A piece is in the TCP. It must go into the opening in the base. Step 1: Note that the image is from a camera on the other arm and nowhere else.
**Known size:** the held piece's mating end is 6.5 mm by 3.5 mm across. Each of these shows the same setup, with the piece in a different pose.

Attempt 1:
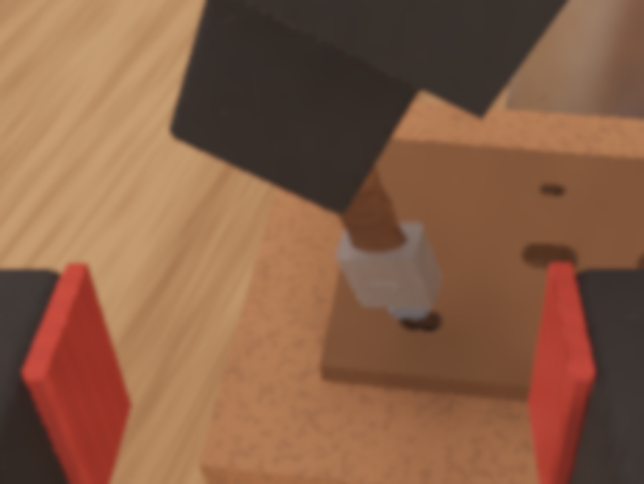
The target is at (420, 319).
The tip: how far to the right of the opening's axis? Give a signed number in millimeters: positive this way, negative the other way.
-2

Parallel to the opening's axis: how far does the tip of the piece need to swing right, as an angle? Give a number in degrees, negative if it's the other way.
-15.9

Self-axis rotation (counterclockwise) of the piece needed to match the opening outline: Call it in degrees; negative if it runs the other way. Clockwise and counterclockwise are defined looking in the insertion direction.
+7.0

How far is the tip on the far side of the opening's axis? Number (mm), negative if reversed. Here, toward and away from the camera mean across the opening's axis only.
-1

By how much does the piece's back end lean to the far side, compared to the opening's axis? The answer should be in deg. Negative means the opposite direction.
+3.1
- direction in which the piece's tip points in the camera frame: [0.28, 0.64, 0.72]
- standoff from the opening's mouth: 5 mm

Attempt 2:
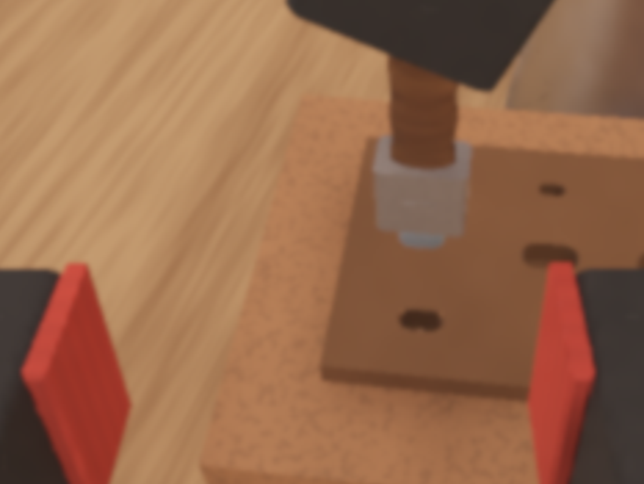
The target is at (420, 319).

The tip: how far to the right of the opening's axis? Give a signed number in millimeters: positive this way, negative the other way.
0

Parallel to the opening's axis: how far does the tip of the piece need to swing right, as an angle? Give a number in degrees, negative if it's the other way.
0.0

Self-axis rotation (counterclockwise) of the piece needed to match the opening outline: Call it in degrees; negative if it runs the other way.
0.0

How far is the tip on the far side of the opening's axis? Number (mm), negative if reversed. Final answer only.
0

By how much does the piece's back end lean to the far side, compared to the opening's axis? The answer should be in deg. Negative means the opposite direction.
0.0
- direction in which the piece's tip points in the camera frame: [0.01, 0.62, 0.78]
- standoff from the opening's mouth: 21 mm

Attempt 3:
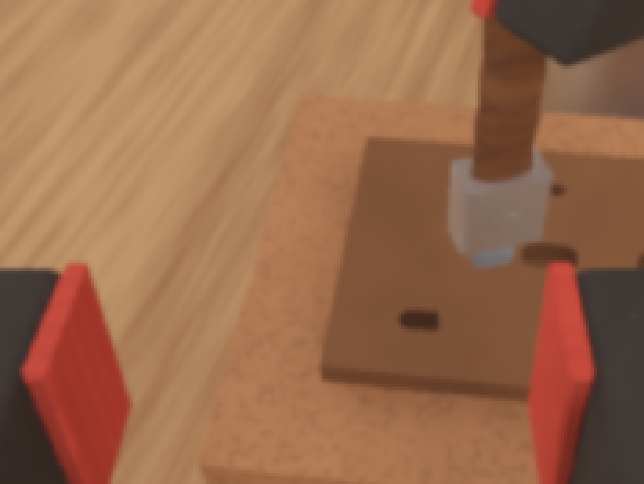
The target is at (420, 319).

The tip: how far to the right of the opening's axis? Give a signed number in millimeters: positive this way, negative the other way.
+10

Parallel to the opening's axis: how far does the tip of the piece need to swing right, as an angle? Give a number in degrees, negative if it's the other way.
+0.6

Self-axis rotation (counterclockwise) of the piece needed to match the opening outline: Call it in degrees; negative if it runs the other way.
-24.3

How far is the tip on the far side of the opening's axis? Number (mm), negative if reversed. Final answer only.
-1

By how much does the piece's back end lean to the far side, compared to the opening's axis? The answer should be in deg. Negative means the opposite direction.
+6.0
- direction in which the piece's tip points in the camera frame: [-0.01, 0.70, 0.72]
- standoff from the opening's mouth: 19 mm

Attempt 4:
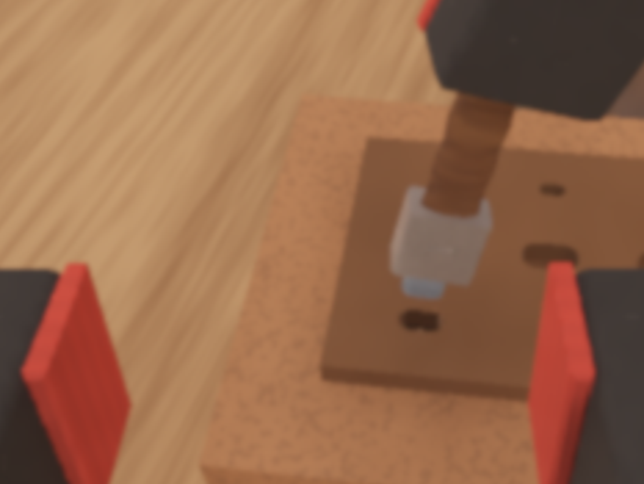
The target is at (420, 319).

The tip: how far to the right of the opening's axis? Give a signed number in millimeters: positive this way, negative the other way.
0

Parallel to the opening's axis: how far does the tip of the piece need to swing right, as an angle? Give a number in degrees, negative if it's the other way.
+13.5

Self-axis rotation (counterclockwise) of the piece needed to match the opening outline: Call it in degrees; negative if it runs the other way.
-7.9

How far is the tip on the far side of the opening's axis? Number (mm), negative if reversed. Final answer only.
0

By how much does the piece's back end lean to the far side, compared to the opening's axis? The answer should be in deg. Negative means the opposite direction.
+11.5
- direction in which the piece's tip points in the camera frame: [-0.23, 0.74, 0.63]
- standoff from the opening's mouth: 8 mm

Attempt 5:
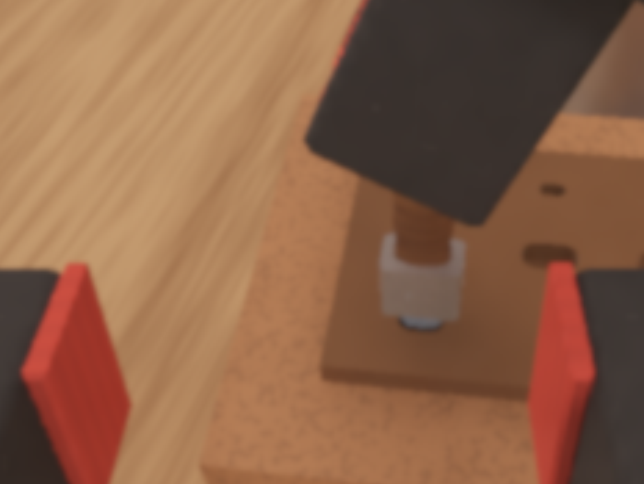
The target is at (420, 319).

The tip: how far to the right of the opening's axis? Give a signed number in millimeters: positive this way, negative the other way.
0

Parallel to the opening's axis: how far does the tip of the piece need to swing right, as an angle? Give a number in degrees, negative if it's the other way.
+0.1

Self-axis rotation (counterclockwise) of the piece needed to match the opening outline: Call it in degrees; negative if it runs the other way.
0.0

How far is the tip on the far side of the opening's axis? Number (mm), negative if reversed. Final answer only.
0

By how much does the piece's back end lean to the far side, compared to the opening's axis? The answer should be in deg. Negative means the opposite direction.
+0.1
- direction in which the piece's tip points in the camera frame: [0.01, 0.62, 0.78]
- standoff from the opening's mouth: 0 mm
